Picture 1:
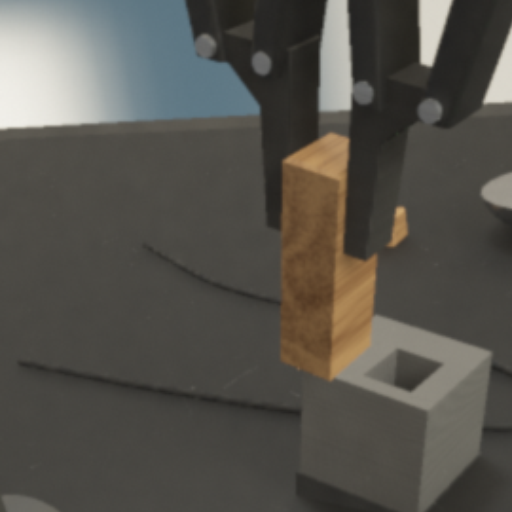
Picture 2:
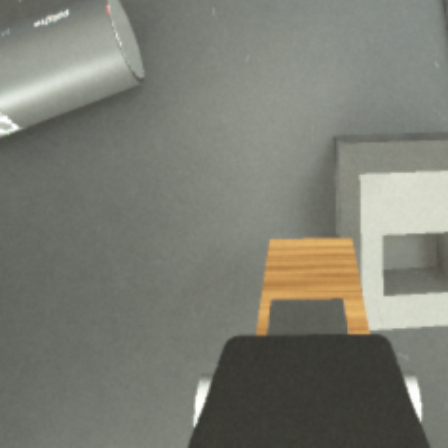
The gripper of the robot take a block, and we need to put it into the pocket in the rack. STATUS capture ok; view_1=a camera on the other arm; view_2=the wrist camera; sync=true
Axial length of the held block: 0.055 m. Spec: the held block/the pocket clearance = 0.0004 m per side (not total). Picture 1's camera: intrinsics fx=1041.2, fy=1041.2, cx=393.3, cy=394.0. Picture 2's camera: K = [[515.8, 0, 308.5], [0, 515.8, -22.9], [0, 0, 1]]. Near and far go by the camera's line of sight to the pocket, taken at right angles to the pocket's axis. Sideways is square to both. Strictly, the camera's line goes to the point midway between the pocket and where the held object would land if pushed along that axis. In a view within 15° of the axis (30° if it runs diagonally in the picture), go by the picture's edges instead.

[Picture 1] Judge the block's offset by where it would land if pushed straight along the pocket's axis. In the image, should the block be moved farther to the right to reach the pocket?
Yes
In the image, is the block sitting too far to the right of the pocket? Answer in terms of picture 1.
No
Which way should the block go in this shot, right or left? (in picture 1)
It should go right.
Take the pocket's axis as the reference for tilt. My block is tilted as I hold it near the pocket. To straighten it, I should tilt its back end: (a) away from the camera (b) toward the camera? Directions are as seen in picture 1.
a
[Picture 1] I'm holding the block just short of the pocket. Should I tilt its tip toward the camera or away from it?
Toward the camera.
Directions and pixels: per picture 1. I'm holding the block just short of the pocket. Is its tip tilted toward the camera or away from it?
Away from the camera.
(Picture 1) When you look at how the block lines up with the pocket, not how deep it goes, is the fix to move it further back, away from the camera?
Yes
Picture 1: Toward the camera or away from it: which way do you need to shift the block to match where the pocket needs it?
Away
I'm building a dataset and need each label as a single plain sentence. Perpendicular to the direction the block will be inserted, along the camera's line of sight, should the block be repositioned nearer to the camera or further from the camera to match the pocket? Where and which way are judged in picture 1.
It should be repositioned further from the camera.
